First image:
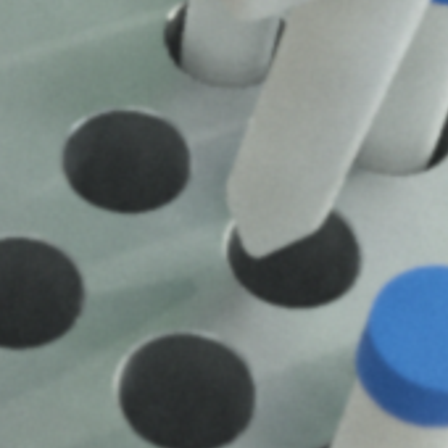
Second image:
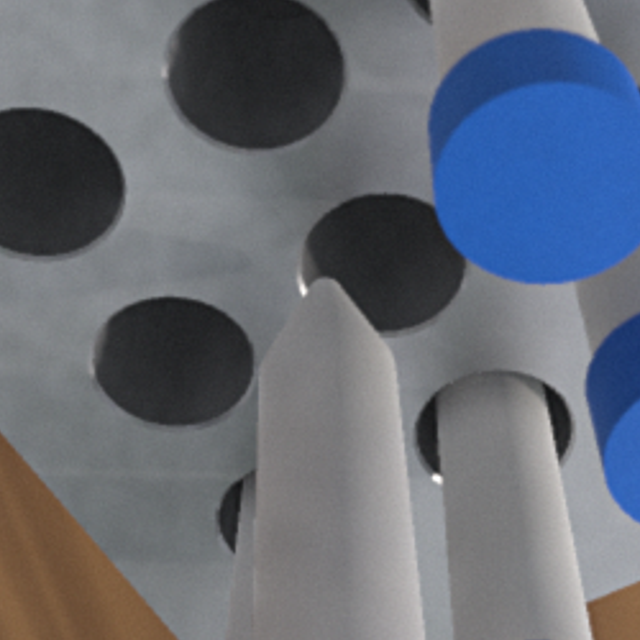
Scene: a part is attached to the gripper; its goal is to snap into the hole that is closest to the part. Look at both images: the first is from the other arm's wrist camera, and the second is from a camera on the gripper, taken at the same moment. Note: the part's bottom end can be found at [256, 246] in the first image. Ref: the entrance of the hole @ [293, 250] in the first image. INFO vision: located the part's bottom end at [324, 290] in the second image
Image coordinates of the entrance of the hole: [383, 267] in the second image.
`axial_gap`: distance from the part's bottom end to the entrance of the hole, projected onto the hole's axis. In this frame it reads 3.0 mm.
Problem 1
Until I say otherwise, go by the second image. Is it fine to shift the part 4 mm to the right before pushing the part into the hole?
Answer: Not yet. Tilt the part's tail end 3 degrees to the left and 4 degrees toward the viewer, pivoting on its tip. Then make that move, and guide it straight in.
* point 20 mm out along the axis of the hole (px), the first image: [333, 113]
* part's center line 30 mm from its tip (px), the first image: [346, 32]
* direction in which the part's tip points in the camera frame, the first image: [-0.04, 0.44, 0.90]
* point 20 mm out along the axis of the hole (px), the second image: [388, 479]
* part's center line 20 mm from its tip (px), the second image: [334, 535]
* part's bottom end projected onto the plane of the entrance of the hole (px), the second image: [325, 264]
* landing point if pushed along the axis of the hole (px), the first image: [251, 264]
